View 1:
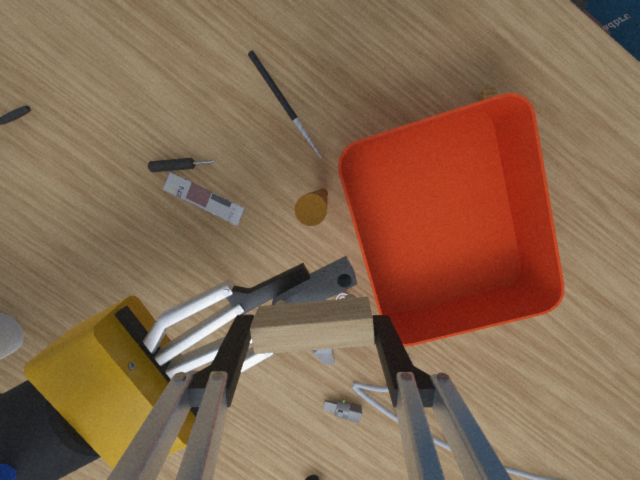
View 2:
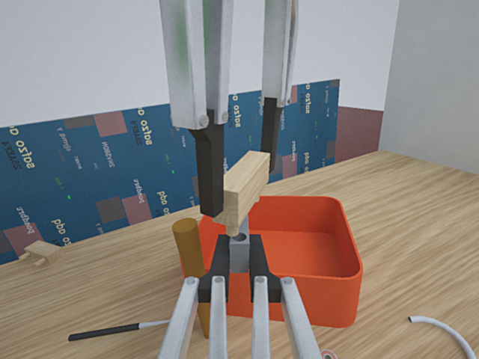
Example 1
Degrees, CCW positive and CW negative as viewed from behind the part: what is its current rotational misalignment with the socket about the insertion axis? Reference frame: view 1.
-21°

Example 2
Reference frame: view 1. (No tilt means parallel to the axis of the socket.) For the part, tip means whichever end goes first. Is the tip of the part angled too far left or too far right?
Too far right

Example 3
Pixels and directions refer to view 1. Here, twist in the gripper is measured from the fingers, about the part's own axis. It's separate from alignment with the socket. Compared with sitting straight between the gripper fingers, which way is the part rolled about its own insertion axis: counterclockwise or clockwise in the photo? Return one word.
counterclockwise

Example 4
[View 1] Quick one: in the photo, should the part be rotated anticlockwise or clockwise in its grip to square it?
It should be rotated clockwise in its grip.

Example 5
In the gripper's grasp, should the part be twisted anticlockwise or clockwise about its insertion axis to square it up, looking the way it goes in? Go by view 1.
Clockwise

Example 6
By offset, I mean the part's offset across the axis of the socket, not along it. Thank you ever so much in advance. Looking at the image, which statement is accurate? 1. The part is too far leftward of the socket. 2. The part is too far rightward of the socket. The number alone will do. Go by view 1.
2

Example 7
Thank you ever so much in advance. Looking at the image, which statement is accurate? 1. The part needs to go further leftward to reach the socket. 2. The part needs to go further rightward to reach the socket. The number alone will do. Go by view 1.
1

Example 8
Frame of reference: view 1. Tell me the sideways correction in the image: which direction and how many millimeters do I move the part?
Left, 2 mm

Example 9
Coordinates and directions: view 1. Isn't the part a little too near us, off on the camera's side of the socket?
No

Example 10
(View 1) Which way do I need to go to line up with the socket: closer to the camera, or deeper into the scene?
Closer to the camera.
